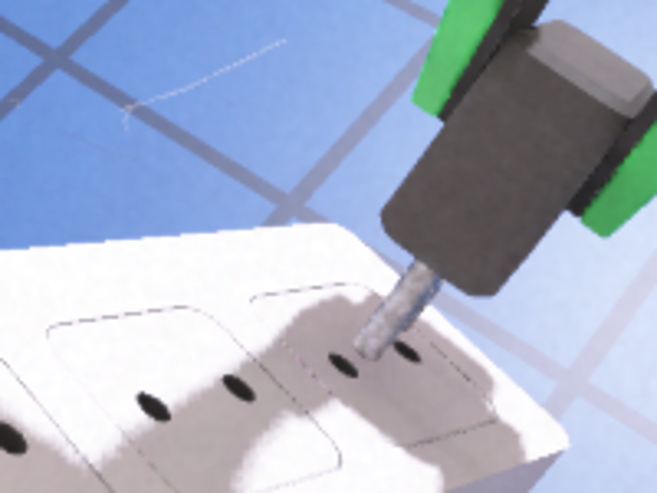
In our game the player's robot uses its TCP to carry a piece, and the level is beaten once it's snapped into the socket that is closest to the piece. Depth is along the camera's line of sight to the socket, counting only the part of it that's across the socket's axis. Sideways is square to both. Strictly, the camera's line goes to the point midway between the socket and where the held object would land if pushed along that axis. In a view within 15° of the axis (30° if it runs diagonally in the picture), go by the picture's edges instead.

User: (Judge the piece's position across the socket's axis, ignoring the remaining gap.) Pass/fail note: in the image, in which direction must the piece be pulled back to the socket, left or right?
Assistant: Right
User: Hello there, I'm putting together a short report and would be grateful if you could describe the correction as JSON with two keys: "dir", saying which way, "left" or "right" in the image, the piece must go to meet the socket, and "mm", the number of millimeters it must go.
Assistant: {"dir": "right", "mm": 1.3}
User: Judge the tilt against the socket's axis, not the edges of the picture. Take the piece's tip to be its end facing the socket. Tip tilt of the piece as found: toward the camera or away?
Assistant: As found, the tip is tilted 4° toward the camera.
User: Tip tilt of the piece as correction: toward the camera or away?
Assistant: As correction, the tip should be tilted 4° away from the camera.
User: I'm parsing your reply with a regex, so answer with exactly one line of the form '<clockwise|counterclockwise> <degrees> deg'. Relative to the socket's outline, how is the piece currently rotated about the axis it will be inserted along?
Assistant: counterclockwise 15 deg
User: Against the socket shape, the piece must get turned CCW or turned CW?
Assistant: CW
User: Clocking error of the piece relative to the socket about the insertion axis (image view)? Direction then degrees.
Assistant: CCW 15 deg
